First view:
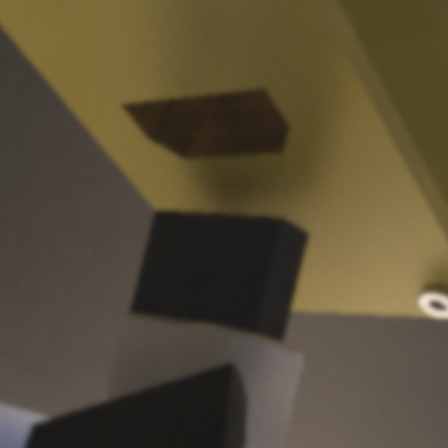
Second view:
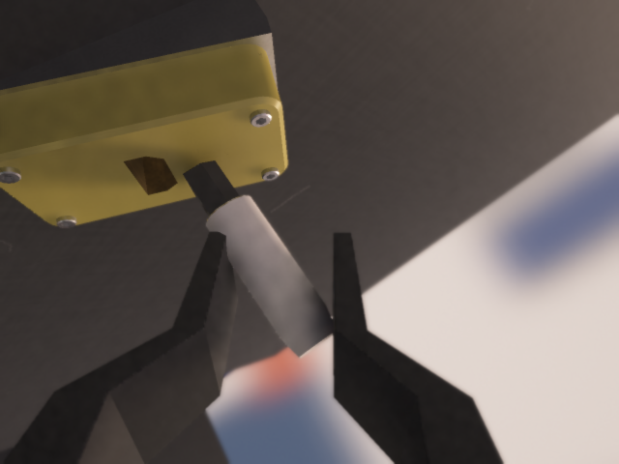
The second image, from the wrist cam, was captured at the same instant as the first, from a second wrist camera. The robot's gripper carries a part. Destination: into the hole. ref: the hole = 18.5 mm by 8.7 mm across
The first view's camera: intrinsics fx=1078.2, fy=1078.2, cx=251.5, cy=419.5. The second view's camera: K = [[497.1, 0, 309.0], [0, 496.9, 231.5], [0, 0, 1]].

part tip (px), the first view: (239, 224)
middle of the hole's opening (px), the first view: (211, 127)
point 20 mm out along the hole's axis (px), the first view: (132, 288)
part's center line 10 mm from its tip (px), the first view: (217, 312)
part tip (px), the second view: (204, 178)
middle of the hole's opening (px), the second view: (153, 175)
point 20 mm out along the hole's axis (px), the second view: (166, 248)
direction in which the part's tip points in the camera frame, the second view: [-0.57, -0.79, 0.22]
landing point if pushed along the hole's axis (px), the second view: (202, 168)
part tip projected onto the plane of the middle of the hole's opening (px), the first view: (249, 203)
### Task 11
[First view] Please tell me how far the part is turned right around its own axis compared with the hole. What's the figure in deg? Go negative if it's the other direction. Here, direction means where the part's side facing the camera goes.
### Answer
-1
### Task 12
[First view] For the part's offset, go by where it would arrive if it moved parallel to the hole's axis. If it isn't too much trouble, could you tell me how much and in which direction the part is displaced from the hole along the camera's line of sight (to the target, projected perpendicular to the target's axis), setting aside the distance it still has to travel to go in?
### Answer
10 mm away from the camera
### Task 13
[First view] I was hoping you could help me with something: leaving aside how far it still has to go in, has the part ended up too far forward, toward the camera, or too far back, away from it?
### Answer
back
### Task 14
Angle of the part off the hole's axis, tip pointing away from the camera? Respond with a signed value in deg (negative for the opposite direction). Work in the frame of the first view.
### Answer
-17
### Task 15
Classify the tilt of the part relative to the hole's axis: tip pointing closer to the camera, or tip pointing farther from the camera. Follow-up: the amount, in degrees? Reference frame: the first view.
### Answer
17 deg closer
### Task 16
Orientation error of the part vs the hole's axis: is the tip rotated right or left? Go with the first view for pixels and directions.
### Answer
left
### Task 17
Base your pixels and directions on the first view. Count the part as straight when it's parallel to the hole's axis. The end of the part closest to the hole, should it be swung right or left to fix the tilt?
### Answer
It should be swung right.
